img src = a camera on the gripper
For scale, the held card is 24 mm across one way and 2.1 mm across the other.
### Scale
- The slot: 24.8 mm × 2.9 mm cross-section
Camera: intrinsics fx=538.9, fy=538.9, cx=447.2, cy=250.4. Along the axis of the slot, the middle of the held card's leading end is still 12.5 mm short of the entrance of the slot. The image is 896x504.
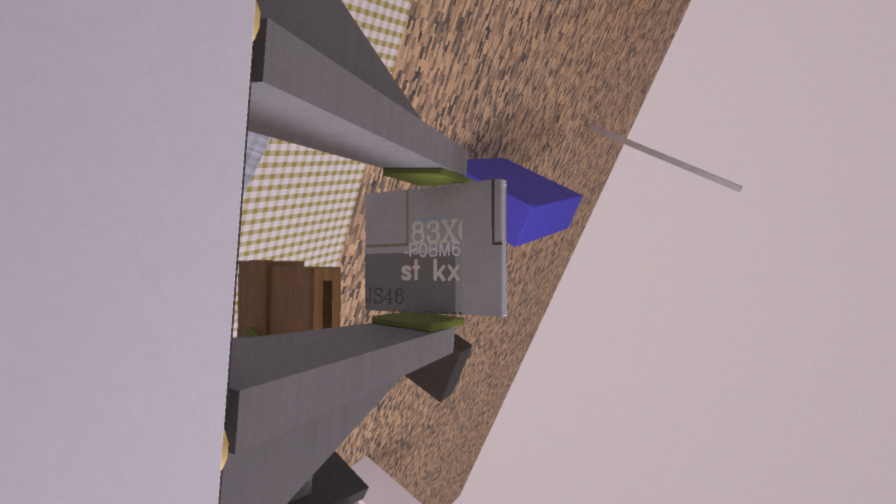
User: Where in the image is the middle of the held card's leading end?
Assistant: [367, 252]
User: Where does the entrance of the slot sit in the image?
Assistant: [327, 336]
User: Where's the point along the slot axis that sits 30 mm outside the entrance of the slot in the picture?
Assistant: [439, 347]
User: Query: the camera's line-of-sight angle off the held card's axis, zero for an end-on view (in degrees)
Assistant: 48 deg
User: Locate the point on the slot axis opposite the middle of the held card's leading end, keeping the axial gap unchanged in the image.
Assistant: [369, 340]
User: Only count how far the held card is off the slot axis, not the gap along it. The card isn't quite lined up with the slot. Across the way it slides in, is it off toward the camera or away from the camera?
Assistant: toward
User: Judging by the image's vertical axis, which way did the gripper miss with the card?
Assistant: Up
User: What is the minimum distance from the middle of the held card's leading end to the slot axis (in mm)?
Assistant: 18.5 mm
